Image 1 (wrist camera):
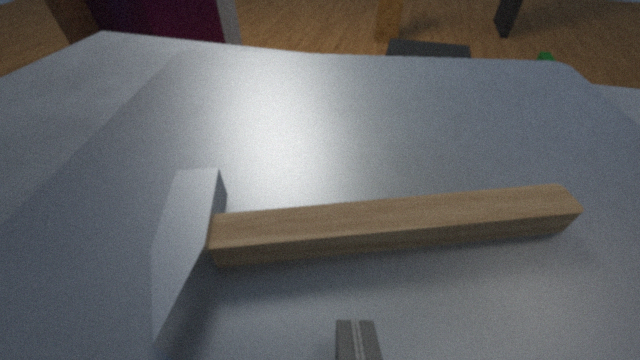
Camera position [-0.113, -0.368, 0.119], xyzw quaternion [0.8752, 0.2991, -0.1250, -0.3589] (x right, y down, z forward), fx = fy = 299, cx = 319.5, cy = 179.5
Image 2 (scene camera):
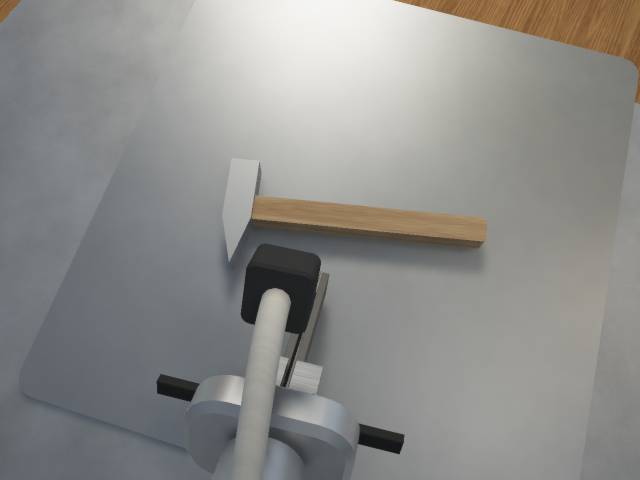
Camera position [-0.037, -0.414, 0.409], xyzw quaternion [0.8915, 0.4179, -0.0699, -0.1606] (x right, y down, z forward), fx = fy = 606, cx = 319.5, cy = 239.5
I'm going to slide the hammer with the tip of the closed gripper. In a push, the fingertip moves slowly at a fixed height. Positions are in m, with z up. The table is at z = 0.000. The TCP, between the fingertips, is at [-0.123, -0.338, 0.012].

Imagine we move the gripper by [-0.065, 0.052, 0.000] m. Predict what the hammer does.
It slides, and turns counterclockwise by about 45° (seen from above).
